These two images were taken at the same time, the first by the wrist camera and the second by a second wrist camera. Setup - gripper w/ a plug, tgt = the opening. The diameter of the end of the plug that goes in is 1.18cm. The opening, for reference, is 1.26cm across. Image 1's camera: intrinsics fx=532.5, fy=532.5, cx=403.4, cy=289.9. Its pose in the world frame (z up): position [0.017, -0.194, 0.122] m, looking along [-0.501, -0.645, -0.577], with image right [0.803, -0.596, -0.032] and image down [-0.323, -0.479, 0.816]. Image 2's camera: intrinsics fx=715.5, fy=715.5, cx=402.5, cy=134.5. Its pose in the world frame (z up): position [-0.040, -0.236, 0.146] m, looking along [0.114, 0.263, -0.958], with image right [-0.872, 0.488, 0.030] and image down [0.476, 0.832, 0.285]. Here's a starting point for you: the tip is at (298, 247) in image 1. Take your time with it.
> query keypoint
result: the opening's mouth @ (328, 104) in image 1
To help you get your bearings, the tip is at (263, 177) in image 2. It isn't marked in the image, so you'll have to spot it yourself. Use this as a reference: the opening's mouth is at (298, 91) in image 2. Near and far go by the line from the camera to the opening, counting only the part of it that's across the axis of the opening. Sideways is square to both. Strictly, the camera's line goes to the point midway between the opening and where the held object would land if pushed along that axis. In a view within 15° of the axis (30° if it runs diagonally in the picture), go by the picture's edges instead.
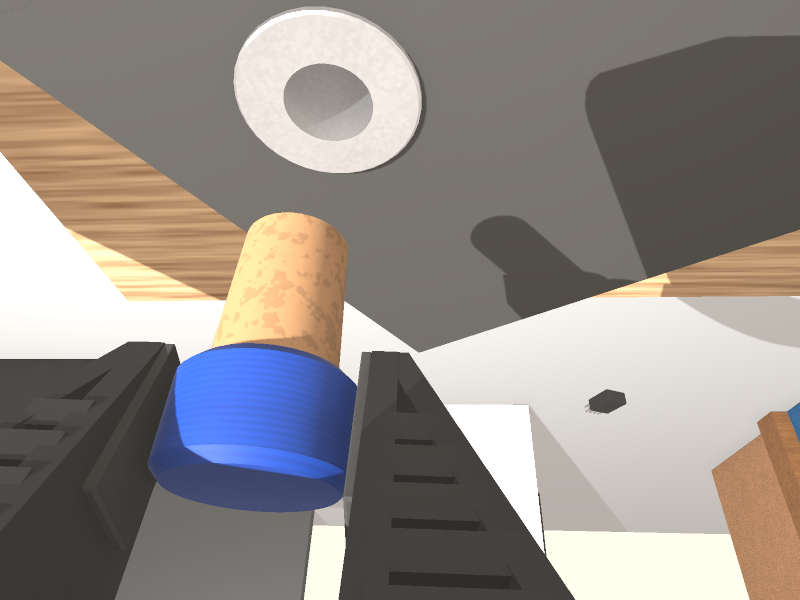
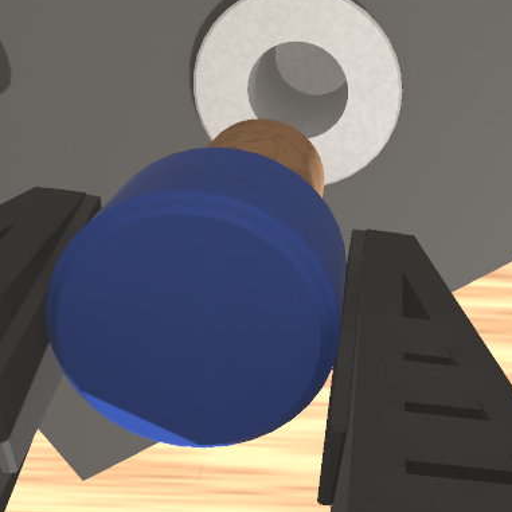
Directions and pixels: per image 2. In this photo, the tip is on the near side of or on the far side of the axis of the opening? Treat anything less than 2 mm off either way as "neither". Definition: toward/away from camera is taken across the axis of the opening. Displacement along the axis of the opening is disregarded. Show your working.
Image 2: tip at (263, 177), opening at (298, 91)
Image 1: tip at (298, 247), opening at (328, 104)
Let g be the gap along the axis, d the offset away from image 2's camera, and s the offset to the right in image 2
s ≈ 0.6 mm
In image 2 it looks 8.3 mm out along the axis: 0.25 g + 0.97 d - 0.01 s = 8.3
In image 1 it looks 15.2 mm out along the axis: 0.6 g - 0.8 d - 0.06 s = 15.2
Solving: g = 27.4 mm, d = 1.5 mm
So: neither
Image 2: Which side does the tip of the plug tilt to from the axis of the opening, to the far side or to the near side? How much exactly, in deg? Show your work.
Tip at (263, 177)
20 mm back along its center line: (213, 286)
If it were straight, that would be at (213, 286)
The difference has a component of 0.0 px to the far side
At about 14.28 px/mm, that's 0.0 / 14.28 = 0.0 mm
Its tail end leans asin(0.0 / 20) = 0° that way
So: 0°
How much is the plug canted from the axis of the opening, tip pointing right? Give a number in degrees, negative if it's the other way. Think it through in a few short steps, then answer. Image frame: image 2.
Tip at (263, 177)
20 mm back along its center line: (213, 286)
If it were straight, that would be at (213, 286)
The difference has a component of 0.0 px left
At about 16.13 px/mm, that's 0.0 / 16.13 = 0.0 mm
Its tail end leans asin(0.0 / 20) = 0° that way
So: 0
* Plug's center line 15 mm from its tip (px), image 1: (274, 372)
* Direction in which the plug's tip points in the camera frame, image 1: [0.03, -0.82, 0.58]
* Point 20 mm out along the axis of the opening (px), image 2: (275, 137)
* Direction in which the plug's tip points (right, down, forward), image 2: [-0.03, -0.28, 0.96]
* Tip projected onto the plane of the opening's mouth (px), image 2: (297, 103)
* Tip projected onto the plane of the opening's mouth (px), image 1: (326, 95)
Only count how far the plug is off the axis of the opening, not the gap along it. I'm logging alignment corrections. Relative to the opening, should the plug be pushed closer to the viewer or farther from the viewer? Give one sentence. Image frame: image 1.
It should be pushed farther from the viewer.
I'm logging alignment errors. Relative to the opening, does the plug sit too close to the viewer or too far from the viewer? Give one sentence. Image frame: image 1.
It sits too close to the viewer.
